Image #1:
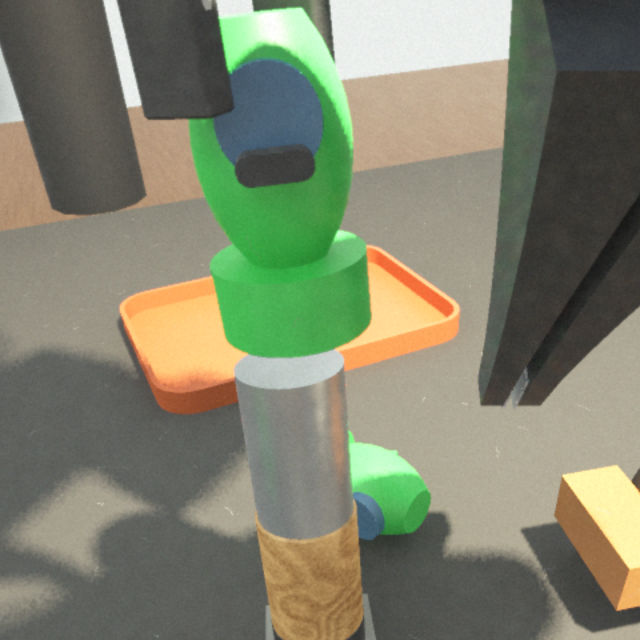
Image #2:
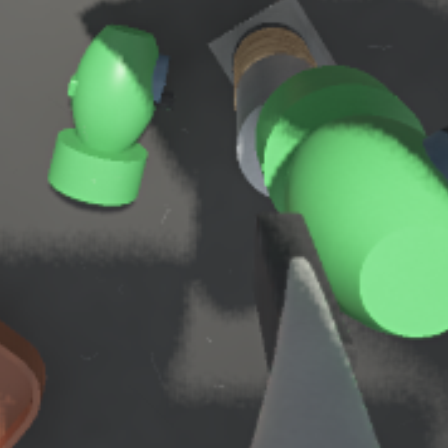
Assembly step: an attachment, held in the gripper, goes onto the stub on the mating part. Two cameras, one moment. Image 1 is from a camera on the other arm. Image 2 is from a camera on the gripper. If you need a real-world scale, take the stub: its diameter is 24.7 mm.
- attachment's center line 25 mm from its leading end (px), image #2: (362, 189)
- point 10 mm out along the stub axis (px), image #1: (284, 321)
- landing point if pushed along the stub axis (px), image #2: (321, 118)
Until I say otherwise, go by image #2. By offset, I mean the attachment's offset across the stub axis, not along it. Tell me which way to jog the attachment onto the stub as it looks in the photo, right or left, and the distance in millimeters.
Left, 8 millimeters
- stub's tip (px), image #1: (289, 364)
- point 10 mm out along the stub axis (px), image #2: (297, 166)
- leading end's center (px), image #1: (298, 324)
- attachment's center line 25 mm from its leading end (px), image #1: (280, 196)
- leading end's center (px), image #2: (329, 137)
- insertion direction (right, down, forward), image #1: [0.06, 0.85, 0.52]
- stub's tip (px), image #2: (293, 149)
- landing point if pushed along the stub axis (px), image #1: (304, 379)
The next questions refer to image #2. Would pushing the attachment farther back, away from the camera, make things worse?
No
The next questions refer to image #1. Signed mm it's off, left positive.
-3 mm
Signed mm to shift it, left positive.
3 mm
